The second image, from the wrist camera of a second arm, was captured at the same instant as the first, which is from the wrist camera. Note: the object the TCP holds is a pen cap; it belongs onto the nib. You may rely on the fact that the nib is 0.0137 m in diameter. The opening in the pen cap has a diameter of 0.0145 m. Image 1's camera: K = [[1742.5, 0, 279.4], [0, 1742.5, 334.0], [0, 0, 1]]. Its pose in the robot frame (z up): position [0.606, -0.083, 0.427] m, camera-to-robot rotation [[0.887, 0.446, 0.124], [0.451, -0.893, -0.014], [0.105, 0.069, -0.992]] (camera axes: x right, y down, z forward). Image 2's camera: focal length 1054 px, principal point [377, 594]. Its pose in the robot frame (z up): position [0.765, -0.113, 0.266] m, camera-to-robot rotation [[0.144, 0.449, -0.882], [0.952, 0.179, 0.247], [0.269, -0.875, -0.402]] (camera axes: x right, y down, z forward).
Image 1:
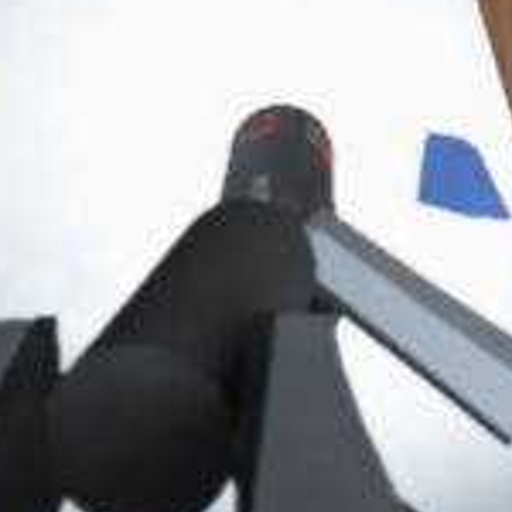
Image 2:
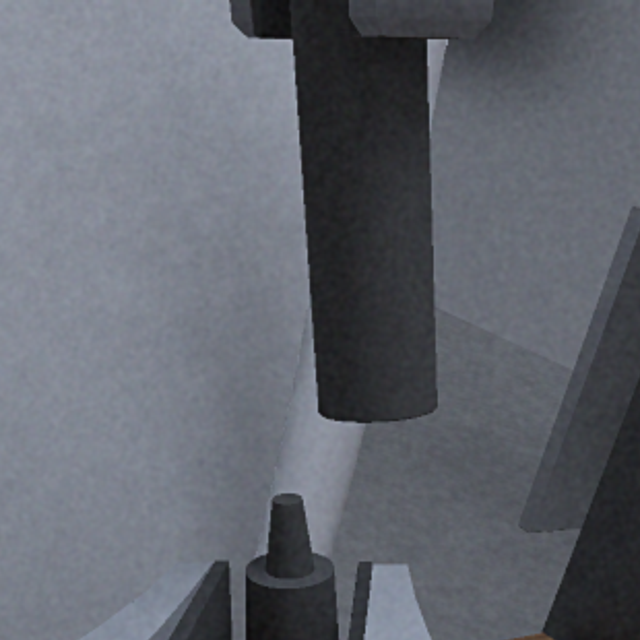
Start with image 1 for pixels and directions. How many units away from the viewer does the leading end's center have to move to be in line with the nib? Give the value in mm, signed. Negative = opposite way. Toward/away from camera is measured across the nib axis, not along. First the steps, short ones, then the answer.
Image 1: leading end at [245, 267], nib at [261, 375]
Image 2: leading end at [377, 410], nib at [287, 498]
Let g be the gap along the axis, d the offset away from image 1's camera, and s the offset to the right in image 1
s ≈ -3.3 mm
In image 1 it looks -12.0 mm out along the axis: 0.33 g + 0.94 d + 0.02 s = -12.0
In image 2 it looks 11.8 mm out along the axis: 0.93 g - 0.15 d - 0.34 s = 11.8
Solving: g = 8.9 mm, d = -15.8 mm
=> 15.8
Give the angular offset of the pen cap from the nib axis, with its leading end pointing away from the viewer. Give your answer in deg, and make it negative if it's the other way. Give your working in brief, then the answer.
Leading end at [245, 267]
50 mm back along its center line: [156, 411]
If it were straight, that would be at [223, 423]
The difference has a component of 3.1 px toward the viewer
At about 10.82 px/mm, that's 3.1 / 10.82 = 0.3 mm
Its back end leans asin(0.3 / 50) = 0° that way
=> 0
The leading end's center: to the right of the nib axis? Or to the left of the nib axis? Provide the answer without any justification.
Left
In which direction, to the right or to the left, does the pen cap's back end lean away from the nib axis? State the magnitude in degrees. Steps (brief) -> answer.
Leading end at [245, 267]
50 mm back along its center line: [156, 411]
If it were straight, that would be at [223, 423]
The difference has a component of 67.8 px to the left
At about 11.57 px/mm, that's 67.8 / 11.57 = 5.9 mm
Its back end leans asin(5.9 / 50) = 7° that way, so its leading end points to the right
=> 7° left
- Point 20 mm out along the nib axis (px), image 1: [255, 434]
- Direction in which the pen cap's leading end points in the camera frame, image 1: [0.14, -0.28, 0.95]
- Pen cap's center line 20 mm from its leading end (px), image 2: [370, 260]
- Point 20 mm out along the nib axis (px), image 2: [281, 350]
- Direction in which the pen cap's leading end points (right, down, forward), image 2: [0.05, 0.93, 0.36]
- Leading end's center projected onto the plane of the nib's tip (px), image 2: [377, 471]
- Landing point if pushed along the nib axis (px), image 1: [248, 247]
